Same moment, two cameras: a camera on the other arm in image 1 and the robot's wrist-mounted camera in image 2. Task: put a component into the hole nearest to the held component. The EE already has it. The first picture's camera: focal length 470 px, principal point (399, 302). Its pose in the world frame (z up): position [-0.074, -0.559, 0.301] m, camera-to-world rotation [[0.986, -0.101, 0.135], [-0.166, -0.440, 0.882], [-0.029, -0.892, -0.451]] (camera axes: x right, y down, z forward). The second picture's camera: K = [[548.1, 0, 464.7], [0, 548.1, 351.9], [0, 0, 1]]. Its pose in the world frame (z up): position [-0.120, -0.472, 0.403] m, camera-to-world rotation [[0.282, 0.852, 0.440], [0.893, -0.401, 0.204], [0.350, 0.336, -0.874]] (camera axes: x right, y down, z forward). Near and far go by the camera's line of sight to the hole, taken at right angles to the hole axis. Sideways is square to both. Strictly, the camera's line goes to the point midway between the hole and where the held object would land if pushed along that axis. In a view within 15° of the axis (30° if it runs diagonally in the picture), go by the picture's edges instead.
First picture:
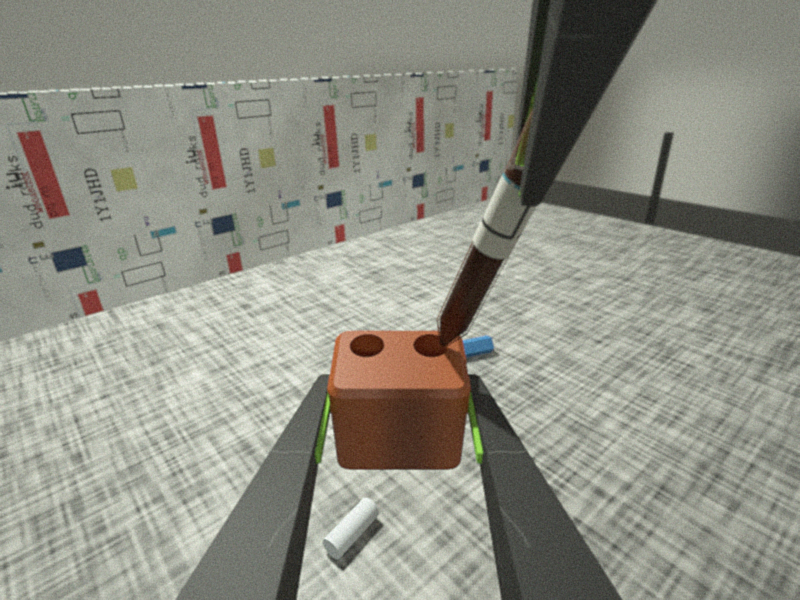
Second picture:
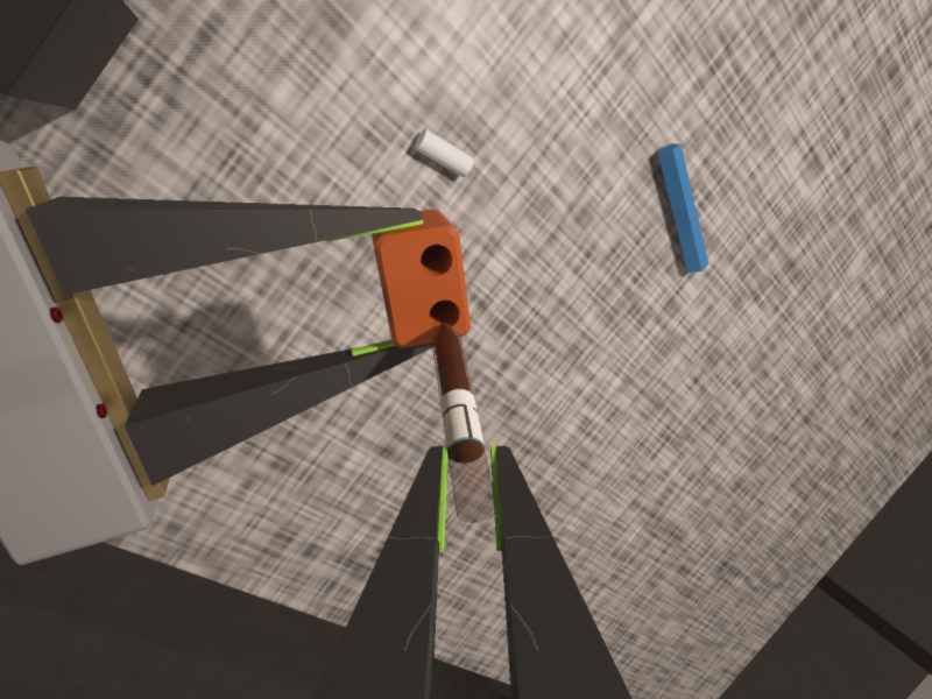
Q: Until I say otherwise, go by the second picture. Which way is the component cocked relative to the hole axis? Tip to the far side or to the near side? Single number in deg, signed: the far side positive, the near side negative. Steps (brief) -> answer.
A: Tip at (443, 325)
50 mm back along its center line: (461, 425)
If it were straight, that would be at (470, 386)
The difference has a component of 35.1 px to the far side
At about 2.9 px/mm, that's 35.1 / 2.9 = 12.1 mm
Its back end leans asin(12.1 / 50) = 14° that way, so its tip points to the near side
So: -14

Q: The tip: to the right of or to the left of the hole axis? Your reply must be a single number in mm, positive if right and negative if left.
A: -1.8

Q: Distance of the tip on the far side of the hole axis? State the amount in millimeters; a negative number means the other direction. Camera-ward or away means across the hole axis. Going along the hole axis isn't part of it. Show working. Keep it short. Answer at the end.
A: The second picture: tip at (443, 325), hole at (444, 314)
The first picture: tip at (442, 344), hole at (430, 345)
Let g be the gap along the axis, d the offset away from the second picture's camera, and s the offset to the right in the second picture
s ≈ -1.8 mm
In the second picture it looks 3.5 mm out along the axis: 0.37 g + 0.93 d + 0.01 s = 3.5
In the first picture it looks 0.3 mm out along the axis: 0.75 g + 0.22 d + 0.63 s = 0.3
Solving: g = 0.9 mm, d = 3.4 mm
So: 3.4

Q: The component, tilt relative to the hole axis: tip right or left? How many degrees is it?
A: right, 8°
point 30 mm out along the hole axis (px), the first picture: (434, 267)
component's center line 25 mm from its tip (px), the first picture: (471, 287)
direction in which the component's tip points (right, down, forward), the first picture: [-0.27, 0.72, 0.64]
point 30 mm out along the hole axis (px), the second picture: (459, 346)
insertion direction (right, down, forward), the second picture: [-0.19, -0.40, 0.90]
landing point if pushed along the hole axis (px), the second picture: (443, 324)
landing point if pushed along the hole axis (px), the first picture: (442, 347)

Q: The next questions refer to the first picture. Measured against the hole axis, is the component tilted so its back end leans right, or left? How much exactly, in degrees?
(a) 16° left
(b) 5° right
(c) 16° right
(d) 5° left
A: c

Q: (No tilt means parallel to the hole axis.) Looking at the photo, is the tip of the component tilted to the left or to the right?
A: To the left.
